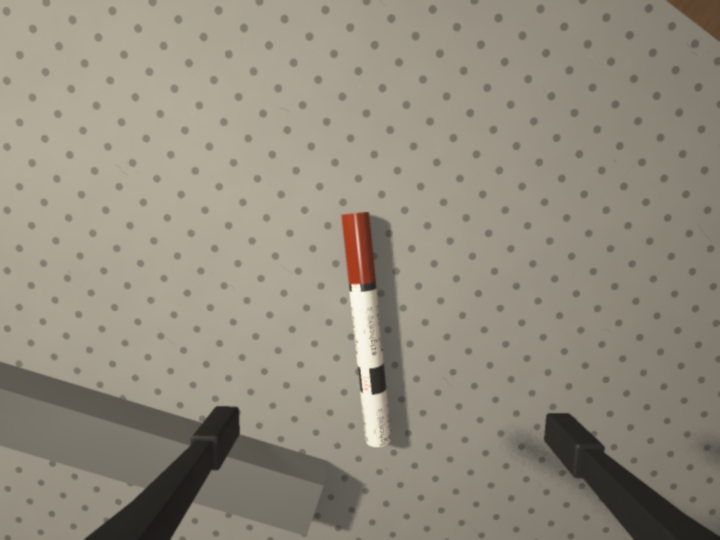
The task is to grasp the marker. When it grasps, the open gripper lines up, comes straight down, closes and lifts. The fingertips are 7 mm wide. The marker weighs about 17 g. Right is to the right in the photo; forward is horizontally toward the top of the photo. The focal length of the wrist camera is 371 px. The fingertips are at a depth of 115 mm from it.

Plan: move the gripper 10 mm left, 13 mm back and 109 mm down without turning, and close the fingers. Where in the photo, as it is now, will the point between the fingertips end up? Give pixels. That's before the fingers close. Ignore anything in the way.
(360, 346)

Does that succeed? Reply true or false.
true

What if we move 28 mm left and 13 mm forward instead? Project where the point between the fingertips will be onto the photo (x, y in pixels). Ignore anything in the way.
(301, 383)

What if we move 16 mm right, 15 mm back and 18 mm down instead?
(430, 436)

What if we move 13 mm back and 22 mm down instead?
(386, 423)

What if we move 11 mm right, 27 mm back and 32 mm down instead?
(413, 443)
